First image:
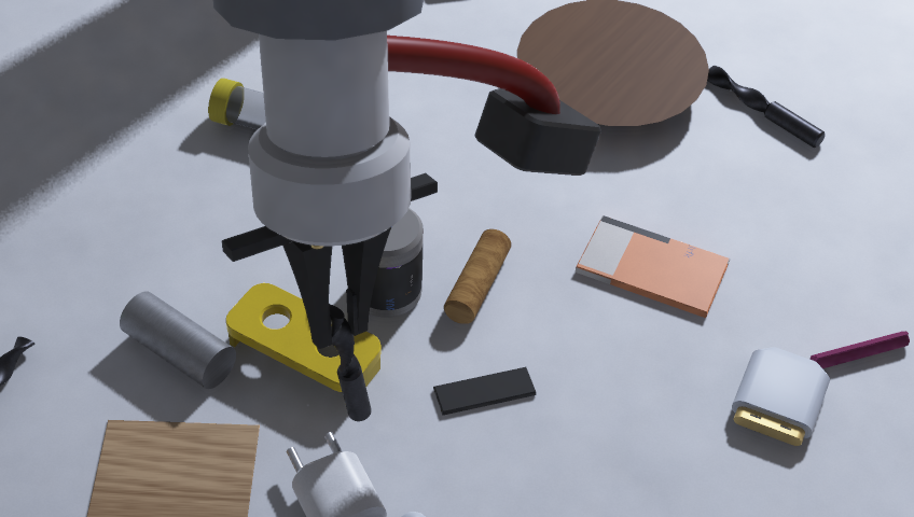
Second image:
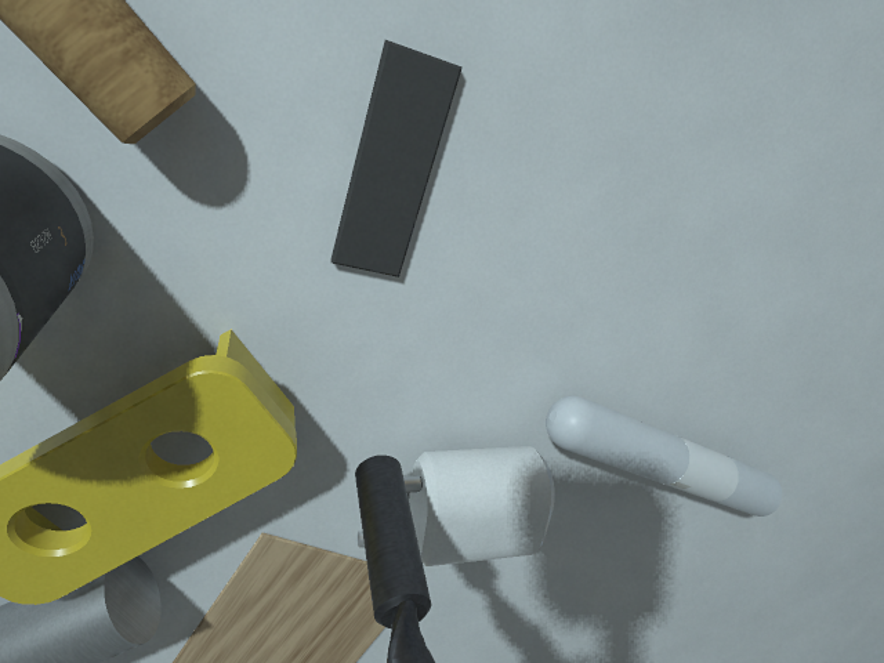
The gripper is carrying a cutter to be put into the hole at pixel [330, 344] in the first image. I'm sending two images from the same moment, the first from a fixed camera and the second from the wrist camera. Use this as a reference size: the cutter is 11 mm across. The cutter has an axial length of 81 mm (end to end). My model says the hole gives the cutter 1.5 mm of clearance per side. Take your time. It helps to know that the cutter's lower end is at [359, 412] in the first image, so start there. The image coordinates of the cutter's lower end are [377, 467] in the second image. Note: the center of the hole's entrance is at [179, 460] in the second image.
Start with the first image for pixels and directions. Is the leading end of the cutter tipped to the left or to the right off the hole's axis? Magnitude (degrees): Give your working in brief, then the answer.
Leading end at [359, 412]
50 mm back along its center line: [344, 352]
If it were straight, that would be at [357, 346]
The difference has a component of 13.5 px to the left
At about 2.31 px/mm, that's 13.5 / 2.31 = 5.8 mm
Its back end leans asin(5.8 / 50) = 7° that way, so its leading end points to the right
So: Right, 7°
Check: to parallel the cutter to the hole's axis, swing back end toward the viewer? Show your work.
Leading end at [359, 412]
50 mm back along its center line: [344, 352]
If it were straight, that would be at [357, 346]
The difference has a component of 4.8 px toward the viewer
At about 1.84 px/mm, that's 4.8 / 1.84 = 2.6 mm
Its back end leans asin(2.6 / 50) = 3° that way, so its leading end points away from the viewer
So: No
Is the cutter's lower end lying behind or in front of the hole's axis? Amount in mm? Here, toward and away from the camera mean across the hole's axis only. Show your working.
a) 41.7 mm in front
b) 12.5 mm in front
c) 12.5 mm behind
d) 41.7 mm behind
The first image: leading end at [359, 412], hole at [330, 344]
The second image: leading end at [377, 467], hole at [179, 460]
Let g be the gap along the axis, d the offset away from the first image's camera, and s the offset to the right in the first image
s ≈ 12.3 mm
In the first image it looks -32.0 mm out along the axis: 0.61 g + 0.79 d - 0.01 s = -32.0
In the second image it looks 43.0 mm across the axis (right is positive): -0.99 d + 0.14 s = 43.0
Solving: g = 1.7 mm, d = -41.7 mm
So: a
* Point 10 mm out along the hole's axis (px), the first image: [330, 331]
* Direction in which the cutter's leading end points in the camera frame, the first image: [0.08, 0.60, 0.79]
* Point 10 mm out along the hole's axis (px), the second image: [171, 492]
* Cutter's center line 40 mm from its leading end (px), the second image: [407, 635]
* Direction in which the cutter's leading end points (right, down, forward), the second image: [-0.22, -0.57, 0.79]
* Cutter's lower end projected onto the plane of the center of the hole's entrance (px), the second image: [376, 462]
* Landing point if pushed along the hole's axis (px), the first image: [360, 414]
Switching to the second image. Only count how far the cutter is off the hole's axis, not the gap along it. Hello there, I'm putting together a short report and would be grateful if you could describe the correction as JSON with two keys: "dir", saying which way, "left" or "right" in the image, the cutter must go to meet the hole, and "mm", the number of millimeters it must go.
{"dir": "left", "mm": 43.3}
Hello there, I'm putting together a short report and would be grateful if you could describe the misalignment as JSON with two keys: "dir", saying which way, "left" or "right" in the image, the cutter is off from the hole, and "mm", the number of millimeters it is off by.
{"dir": "right", "mm": 43.3}
